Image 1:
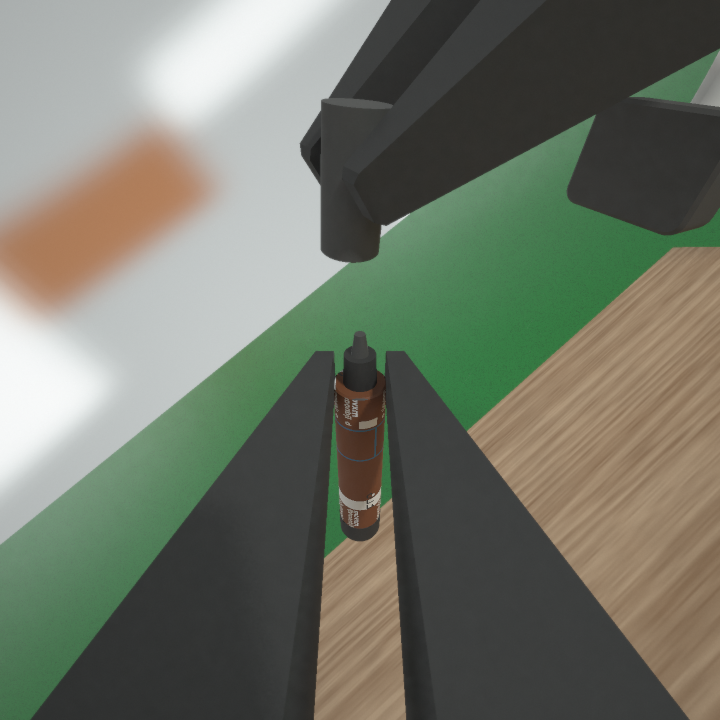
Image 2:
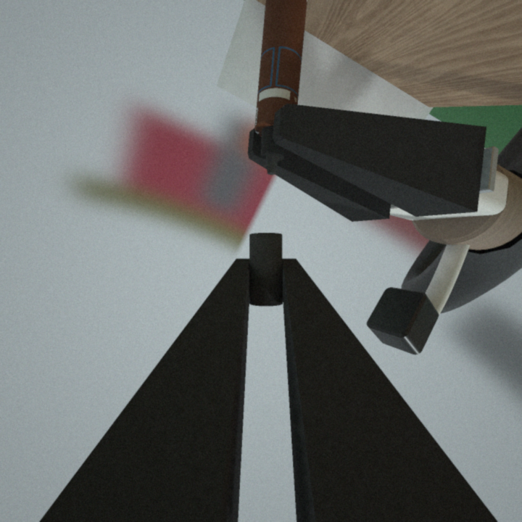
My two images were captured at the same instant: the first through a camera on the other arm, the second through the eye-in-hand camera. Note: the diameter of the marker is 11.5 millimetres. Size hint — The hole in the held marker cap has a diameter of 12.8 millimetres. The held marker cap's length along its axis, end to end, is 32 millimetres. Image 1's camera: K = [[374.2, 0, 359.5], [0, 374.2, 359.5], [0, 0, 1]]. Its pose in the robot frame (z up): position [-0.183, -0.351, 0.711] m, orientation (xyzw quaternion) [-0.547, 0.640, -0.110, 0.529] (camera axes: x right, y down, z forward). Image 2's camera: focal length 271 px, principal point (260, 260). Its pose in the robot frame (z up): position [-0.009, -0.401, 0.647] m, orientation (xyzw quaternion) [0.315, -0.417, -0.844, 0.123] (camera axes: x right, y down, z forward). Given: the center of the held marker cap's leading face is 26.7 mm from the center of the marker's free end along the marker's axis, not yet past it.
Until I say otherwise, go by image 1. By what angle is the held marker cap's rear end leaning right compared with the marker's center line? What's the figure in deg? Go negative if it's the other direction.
4.0
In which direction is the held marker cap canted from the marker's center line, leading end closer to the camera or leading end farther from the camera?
Farther
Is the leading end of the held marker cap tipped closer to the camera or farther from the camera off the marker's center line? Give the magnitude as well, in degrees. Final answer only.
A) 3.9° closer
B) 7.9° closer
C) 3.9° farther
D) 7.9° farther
C
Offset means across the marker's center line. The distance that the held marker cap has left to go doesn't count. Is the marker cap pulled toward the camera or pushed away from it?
pulled
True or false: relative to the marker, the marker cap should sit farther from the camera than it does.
True
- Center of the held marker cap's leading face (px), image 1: (349, 250)
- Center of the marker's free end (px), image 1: (360, 333)
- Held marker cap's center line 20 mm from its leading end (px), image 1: (354, 165)
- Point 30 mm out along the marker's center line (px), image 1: (360, 235)
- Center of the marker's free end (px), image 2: (271, 173)
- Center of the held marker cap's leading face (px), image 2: (265, 234)
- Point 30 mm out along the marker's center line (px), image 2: (264, 241)
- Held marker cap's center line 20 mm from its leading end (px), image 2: (266, 278)
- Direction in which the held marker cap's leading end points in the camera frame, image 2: [0.00, -1.00, 0.01]
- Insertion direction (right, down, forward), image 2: [0.09, -1.00, -0.02]
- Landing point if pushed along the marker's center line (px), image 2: (271, 175)
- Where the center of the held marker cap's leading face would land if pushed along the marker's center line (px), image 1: (351, 336)
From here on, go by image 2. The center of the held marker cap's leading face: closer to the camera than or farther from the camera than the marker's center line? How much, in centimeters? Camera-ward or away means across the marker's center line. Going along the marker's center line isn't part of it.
0.3 cm farther
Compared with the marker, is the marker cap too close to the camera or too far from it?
Too far
